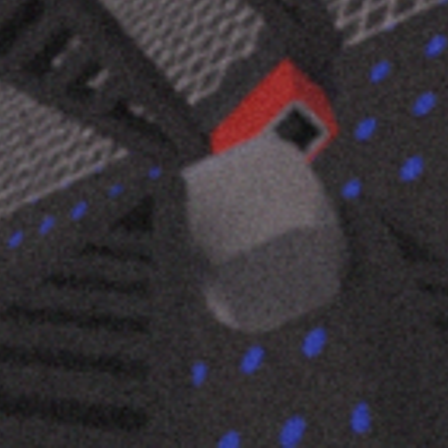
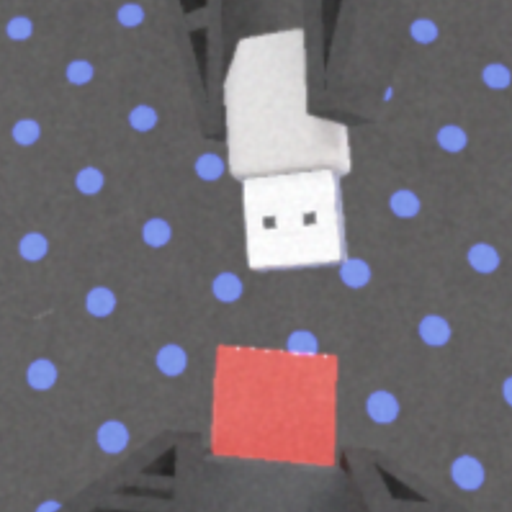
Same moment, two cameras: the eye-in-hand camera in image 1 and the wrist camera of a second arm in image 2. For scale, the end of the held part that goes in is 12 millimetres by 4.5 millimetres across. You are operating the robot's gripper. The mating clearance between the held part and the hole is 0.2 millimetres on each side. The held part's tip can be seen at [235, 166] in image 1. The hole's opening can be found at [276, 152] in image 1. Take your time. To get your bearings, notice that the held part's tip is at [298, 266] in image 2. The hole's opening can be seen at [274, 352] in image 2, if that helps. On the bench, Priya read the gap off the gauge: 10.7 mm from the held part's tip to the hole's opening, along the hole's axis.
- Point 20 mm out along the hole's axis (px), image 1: [291, 226]
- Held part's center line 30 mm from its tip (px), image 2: [279, 48]
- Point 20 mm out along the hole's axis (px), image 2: [280, 202]
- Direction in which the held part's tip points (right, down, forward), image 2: [0.03, 0.95, -0.30]
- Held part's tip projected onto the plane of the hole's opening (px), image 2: [295, 352]
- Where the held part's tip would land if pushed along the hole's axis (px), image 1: [231, 131]
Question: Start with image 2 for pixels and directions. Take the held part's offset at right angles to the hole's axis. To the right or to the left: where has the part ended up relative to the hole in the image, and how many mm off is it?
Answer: To the right, 3 mm
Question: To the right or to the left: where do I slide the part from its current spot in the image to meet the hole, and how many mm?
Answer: To the left, 3 mm
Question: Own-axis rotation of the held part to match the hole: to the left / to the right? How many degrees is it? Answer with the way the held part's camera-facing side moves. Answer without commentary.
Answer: Right, 23 deg
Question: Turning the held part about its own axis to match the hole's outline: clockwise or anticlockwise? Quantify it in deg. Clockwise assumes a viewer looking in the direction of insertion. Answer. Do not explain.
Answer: Anticlockwise, 23 deg
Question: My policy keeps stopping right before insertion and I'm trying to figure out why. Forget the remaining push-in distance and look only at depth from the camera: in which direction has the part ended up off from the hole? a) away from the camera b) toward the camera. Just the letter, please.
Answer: b
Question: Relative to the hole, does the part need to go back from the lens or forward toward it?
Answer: Back from the lens, 6 mm.
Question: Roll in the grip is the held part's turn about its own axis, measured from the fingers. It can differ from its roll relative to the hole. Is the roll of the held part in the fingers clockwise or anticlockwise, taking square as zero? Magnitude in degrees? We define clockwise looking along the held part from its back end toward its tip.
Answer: Anticlockwise, 29 deg
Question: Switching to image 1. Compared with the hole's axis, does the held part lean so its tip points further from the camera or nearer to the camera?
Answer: Further
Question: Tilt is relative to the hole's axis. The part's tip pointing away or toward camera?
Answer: away
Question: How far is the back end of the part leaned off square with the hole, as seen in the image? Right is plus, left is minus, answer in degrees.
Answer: 5°
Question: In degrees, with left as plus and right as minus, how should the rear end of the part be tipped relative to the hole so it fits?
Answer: +5°
